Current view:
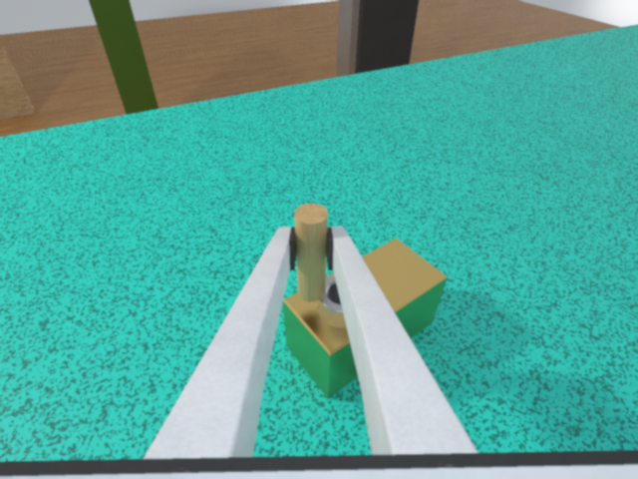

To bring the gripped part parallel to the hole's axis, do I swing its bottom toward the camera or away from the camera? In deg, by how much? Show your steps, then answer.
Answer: If it were straight, the gripped part would be seen about 40° from end-on
It's seen about 40° from end-on
Its rear end leans 40 - 40 = 0°
Answer: 0 degrees

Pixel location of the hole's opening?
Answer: x=342, y=292

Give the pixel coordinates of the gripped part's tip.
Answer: x=311, y=291

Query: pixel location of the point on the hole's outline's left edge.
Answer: x=327, y=291

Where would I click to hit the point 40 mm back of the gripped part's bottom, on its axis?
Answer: x=311, y=226

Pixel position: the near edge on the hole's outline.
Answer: x=342, y=303

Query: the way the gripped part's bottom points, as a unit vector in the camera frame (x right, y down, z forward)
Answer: [-0.01, 0.74, 0.67]

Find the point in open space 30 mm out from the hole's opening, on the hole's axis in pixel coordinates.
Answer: x=345, y=245

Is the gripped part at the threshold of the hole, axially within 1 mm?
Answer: yes

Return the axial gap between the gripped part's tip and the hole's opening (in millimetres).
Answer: 0.2 mm

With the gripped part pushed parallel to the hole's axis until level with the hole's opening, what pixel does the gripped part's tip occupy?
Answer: x=311, y=291

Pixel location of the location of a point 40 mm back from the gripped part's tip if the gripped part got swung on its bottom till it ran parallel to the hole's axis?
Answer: x=311, y=226

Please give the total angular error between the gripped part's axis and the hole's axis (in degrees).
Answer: 0 degrees
